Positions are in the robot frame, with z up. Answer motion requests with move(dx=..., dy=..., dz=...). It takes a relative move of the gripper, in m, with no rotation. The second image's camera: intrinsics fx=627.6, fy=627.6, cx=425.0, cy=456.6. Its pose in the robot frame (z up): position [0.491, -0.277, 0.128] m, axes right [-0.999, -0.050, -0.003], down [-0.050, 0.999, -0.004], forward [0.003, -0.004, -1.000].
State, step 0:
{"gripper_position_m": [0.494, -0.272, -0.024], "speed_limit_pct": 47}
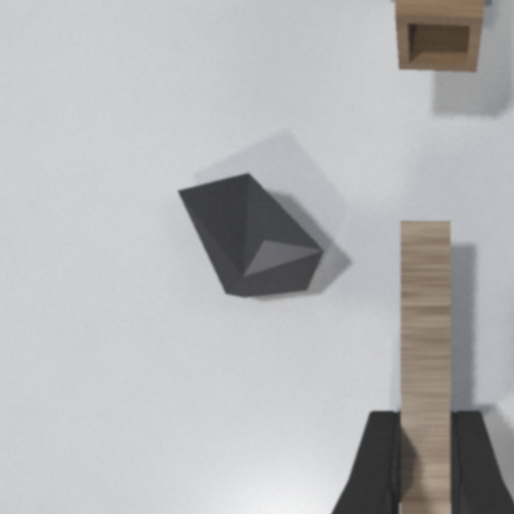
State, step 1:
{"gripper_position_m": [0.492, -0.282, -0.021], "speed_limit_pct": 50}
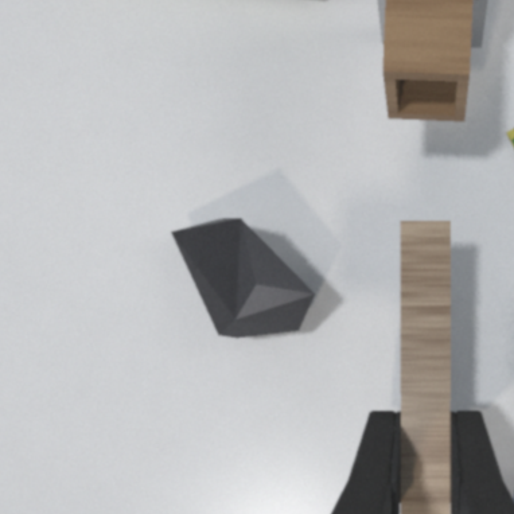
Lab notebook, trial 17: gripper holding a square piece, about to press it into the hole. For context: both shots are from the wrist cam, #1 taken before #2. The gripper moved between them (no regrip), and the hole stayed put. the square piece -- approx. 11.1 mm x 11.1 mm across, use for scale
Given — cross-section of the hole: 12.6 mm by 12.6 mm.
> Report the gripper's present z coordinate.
-0.021 m

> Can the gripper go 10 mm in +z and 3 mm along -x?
move(dx=-0.003, dy=0.000, dz=0.010)

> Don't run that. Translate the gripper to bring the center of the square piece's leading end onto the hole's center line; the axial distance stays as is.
move(dx=0.001, dy=0.000, dz=0.011)

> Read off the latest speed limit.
50%
